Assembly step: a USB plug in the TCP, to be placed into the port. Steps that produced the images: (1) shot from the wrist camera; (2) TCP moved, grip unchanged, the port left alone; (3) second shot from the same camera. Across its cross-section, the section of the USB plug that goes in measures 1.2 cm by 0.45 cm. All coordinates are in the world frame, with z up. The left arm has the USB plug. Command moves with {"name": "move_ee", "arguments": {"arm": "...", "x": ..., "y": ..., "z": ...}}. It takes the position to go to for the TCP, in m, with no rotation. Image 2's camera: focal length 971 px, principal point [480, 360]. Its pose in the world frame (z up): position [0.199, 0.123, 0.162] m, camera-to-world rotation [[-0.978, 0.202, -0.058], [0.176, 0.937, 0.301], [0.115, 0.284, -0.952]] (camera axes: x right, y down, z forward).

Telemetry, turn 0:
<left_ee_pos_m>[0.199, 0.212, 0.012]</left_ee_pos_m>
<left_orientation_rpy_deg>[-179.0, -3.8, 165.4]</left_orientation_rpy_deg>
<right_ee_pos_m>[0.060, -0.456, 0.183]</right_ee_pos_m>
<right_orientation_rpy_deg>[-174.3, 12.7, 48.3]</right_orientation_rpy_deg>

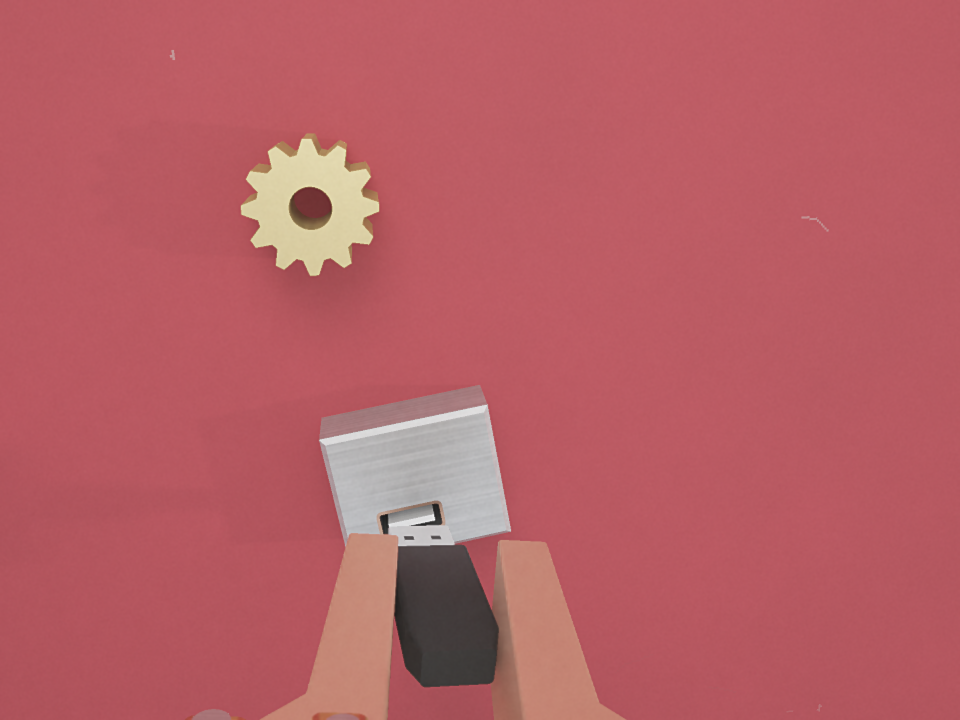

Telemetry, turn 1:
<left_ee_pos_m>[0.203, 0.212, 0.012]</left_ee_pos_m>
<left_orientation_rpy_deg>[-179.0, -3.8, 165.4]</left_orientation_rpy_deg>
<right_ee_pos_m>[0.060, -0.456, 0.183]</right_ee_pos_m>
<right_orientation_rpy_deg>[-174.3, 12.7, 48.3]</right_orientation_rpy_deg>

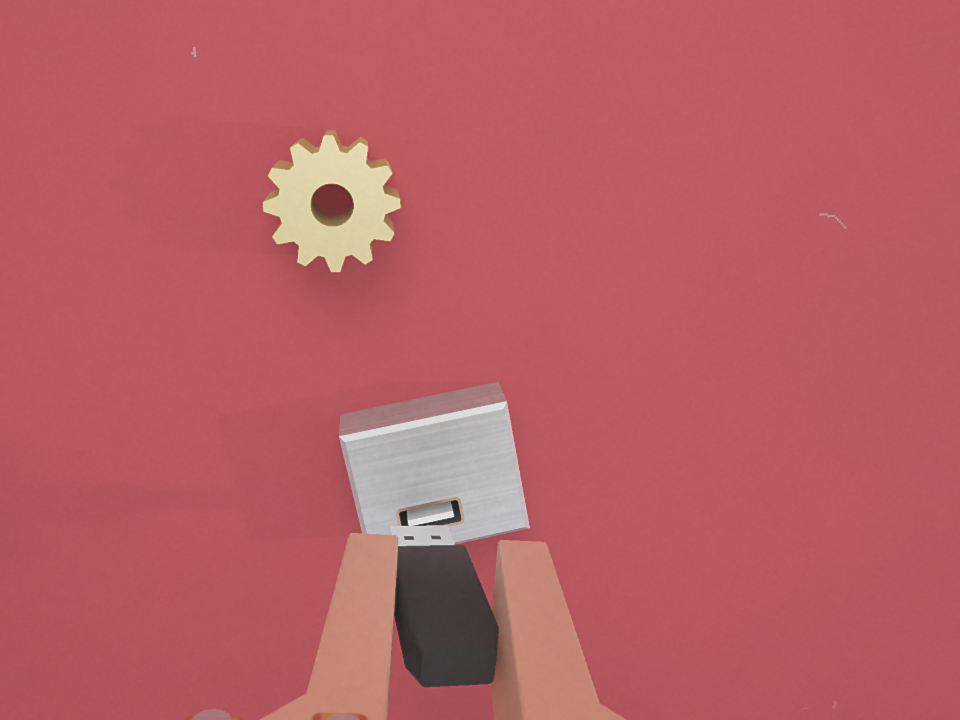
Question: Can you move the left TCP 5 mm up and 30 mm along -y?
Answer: {"name": "move_ee", "arguments": {"arm": "left", "x": 0.203, "y": 0.182, "z": 0.017}}

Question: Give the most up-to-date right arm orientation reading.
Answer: [-174.3, 12.7, 48.3]
